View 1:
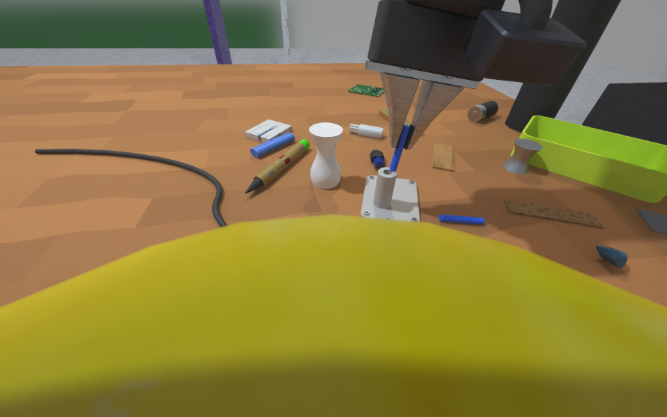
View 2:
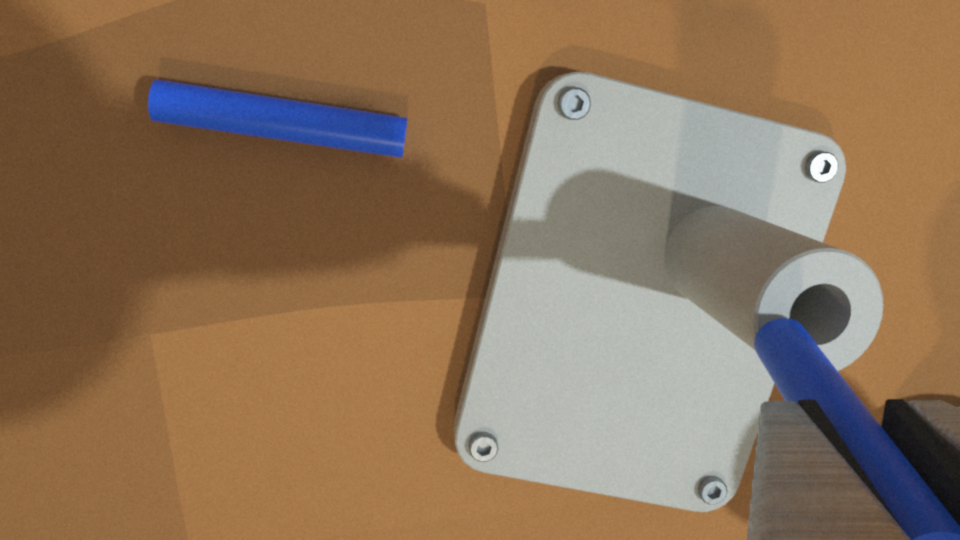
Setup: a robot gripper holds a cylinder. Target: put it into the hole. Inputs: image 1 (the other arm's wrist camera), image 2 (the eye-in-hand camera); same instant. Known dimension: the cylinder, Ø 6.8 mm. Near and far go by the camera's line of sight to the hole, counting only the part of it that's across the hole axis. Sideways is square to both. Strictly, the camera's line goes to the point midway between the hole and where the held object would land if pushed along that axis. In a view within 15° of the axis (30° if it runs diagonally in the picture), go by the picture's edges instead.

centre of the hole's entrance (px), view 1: (387, 172)
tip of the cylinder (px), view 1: (392, 169)
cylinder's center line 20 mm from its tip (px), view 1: (399, 149)
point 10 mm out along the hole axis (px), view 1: (389, 162)
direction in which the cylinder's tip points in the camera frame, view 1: [-0.16, 0.83, 0.53]
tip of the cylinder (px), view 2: (780, 341)
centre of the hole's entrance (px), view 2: (820, 314)
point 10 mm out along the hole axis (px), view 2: (863, 338)
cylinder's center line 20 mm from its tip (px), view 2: (838, 425)
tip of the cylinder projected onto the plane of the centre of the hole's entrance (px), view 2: (777, 339)
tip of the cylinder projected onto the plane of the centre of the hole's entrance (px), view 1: (392, 170)
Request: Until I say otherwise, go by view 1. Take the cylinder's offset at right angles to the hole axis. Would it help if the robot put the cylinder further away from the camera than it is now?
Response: No
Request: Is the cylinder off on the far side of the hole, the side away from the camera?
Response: Yes
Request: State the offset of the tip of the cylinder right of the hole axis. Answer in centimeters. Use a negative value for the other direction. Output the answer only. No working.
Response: +0.41
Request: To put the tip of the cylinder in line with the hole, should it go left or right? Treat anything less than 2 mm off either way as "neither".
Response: left
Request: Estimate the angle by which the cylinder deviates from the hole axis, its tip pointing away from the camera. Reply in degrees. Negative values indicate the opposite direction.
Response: -10
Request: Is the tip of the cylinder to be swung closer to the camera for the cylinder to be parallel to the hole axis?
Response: no
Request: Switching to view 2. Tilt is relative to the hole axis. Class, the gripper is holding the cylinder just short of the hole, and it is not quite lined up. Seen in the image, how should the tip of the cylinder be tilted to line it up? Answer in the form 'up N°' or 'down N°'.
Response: down 11°
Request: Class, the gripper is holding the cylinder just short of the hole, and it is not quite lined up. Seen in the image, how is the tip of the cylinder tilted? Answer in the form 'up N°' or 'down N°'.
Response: up 11°
